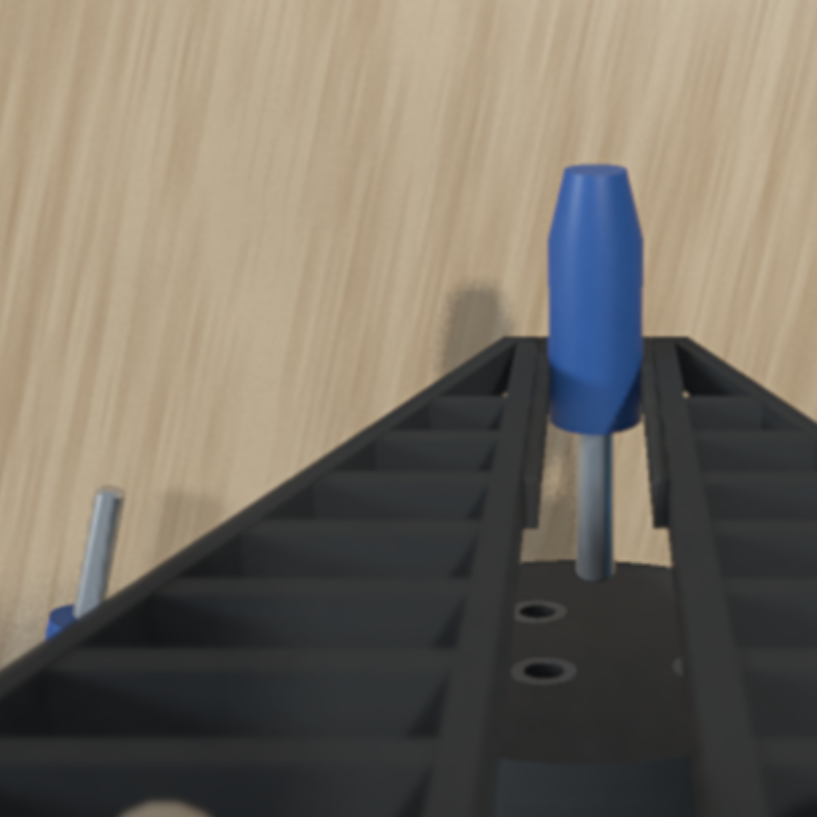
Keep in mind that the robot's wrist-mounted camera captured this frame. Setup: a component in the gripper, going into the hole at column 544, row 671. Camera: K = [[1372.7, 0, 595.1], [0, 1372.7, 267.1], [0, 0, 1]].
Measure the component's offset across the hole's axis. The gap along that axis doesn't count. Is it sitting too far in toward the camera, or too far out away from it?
Too far out away from it

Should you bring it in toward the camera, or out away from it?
In toward the camera

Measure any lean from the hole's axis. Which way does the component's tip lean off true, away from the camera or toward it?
Away

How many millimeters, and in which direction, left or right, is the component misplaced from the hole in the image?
5.3 mm, right
